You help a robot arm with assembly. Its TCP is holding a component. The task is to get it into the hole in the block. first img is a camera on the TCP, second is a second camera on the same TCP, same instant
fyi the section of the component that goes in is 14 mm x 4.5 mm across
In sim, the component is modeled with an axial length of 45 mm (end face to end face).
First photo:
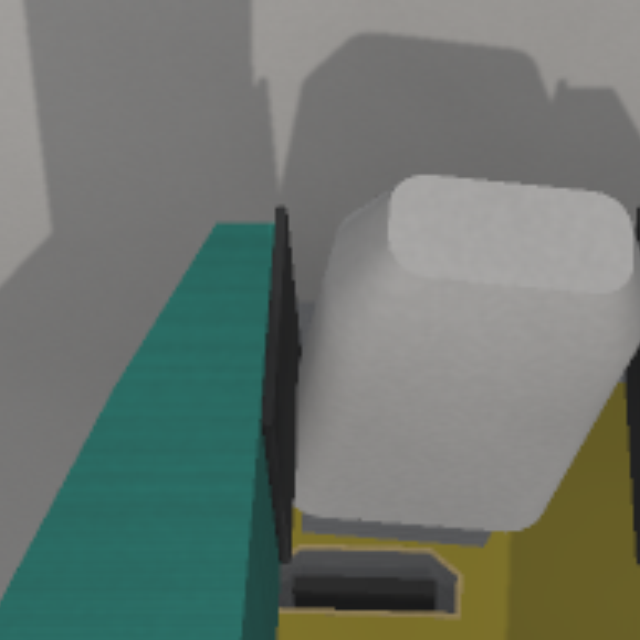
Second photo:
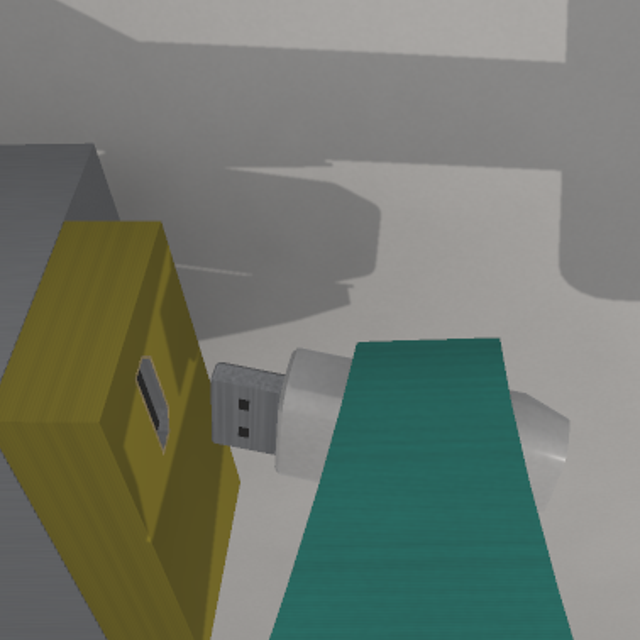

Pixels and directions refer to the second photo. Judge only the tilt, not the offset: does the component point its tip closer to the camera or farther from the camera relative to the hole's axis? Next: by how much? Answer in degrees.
closer, 5 degrees

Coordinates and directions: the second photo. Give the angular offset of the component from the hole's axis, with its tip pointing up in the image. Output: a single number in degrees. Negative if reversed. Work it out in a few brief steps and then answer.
Tip at x=215, y=398
30 mm back along its center line: x=444, y=444
If it were straight, that would be at x=448, y=399
The difference has a component of 45.2 px down in the image
At about 7.89 px/mm, that's 45.2 / 7.89 = 5.7 mm
Its back end leans asin(5.7 / 30) = 11° that way, so its tip points up in the image
Answer: 11

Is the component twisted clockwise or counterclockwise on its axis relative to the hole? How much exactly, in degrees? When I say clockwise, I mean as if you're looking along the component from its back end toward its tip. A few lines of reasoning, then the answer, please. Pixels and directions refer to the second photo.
Across its tip, its midline runs from x=210, y=412 to x=220, y=384
Matched to the hole, that would run from x=210, y=411 to x=220, y=384
So it's rolled about 2° counterclockwise
Answer: counterclockwise, 2 degrees

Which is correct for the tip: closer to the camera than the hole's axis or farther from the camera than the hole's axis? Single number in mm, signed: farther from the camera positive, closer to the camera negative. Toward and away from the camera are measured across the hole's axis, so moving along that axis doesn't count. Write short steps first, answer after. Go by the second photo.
The second photo: tip at x=215, y=398, hole at x=154, y=400
The first photo: tip at x=393, y=513, hole at x=363, y=580
Let g be the gap along the axis, d the offset away from the second photo's camera, and s the offset downward in the second photo
s ≈ -0.3 mm
In the second photo it looks 7.6 mm out along the axis: 0.95 g + 0.3 d = 7.6
In the first photo it looks 2.7 mm across the axis (right is positive): 0.86 d + 0.51 s = 2.7
Solving: g = 7.0 mm, d = 3.3 mm
Answer: 3.3

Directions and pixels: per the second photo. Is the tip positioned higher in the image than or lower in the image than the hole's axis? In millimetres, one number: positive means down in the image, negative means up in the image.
-0.3

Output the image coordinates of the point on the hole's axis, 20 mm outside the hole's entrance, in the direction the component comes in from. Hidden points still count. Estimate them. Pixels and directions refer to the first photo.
x=352, y=454

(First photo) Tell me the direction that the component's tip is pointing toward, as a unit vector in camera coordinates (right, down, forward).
[-0.17, 0.54, 0.83]

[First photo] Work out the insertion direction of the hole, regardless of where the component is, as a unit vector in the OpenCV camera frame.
[0.02, 0.63, 0.78]

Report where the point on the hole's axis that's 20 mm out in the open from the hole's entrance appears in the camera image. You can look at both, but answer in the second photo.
x=311, y=400

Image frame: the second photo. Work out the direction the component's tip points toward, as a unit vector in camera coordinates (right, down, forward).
[-0.98, -0.20, 0.01]

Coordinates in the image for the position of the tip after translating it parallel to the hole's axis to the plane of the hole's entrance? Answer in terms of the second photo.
x=162, y=397

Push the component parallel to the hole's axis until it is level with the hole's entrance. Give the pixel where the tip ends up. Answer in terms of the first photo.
x=395, y=554

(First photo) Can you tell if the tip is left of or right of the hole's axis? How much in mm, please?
right, 2.7 mm

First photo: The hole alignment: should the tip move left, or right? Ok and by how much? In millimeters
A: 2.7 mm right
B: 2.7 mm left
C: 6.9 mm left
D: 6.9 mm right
B
